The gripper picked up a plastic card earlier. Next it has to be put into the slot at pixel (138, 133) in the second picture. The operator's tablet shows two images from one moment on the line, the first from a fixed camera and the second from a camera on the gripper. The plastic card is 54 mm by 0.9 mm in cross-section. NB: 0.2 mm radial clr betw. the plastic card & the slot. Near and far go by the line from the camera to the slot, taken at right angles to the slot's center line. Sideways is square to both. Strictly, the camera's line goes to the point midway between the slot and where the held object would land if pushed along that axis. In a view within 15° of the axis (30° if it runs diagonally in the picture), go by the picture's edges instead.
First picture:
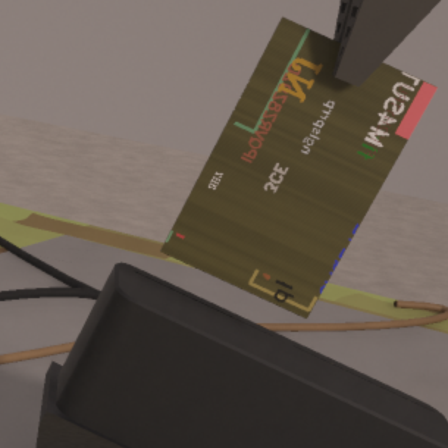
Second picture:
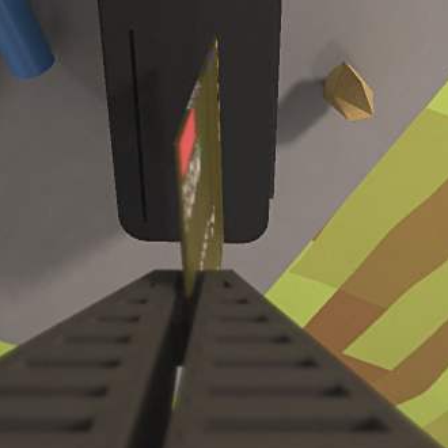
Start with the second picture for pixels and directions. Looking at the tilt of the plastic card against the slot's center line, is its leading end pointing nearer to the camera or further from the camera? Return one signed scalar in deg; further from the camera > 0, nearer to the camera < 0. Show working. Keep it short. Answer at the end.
If it were straight, the plastic card would be seen about 17° from end-on
It's seen about 17° from end-on
Its tail end leans 17 - 17 = 0°
Final answer: 0

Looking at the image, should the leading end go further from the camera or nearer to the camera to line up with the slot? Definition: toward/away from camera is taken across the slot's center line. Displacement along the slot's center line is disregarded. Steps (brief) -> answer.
The second picture: leading end at [219, 147], slot at [138, 133]
The first picture: leading end at [233, 285], slot at [202, 303]
Let g be the gap along the axis, d the offset away from the second picture's camera, and s the offset to the right in the second picture
s ≈ 21.6 mm
In the second picture it looks -7.8 mm out along the axis: 0.32 g + 0.93 d - 0.16 s = -7.8
In the first picture it looks 10.1 mm out along the axis: 0.98 g + 0.04 d - 0.22 s = 10.1
Solving: g = 15.6 mm, d = -10.0 mm
Final answer: Further

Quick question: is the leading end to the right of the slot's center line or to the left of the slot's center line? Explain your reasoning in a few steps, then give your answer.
Leading end at [219, 147], slot at [138, 133]
Gap along the axis ≈ 15.6 mm
Pushed straight in, it lands at [222, 131]
Its miss has a component of 77.7 px to the right
Scale that way ≈ 3.6 px/mm
Offset = 77.7 / 3.6 = 21.6 mm
Final answer: Right

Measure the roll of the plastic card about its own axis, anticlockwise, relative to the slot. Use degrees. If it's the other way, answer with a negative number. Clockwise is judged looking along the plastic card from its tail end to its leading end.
2
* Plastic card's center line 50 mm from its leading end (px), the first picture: [305, 152]
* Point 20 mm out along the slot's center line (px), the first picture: [228, 254]
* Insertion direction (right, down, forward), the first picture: [-0.40, 0.88, 0.27]
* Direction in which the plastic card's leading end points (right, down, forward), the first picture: [-0.40, 0.88, 0.27]
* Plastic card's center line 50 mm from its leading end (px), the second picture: [205, 224]
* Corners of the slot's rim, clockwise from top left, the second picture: [129, 34], [133, 34], [146, 219], [142, 219]
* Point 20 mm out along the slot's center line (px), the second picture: [126, 156]
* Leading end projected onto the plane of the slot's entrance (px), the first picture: [211, 324]
